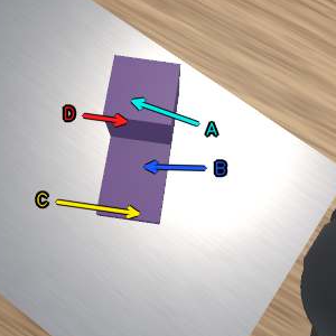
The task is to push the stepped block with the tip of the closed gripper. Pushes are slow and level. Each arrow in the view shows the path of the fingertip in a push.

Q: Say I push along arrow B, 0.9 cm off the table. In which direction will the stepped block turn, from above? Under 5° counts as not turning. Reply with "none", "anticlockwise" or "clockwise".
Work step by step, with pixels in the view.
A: The push goes from (204, 168) to (146, 166).
In the view, it goes mostly left.
The center of mass is at (142, 118). Projected to the push's height, it's at (143, 125).
The push's line passes below the center of mass.
Pushing left, below the center of mass, turns it clockwise.
Answer: clockwise
